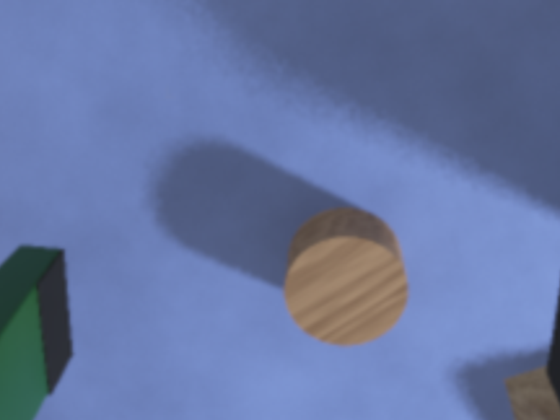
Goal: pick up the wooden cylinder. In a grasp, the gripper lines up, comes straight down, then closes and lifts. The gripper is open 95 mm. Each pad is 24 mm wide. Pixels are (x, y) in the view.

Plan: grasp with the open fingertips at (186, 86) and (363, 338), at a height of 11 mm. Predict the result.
It's held firmly, and lifts cleanly.
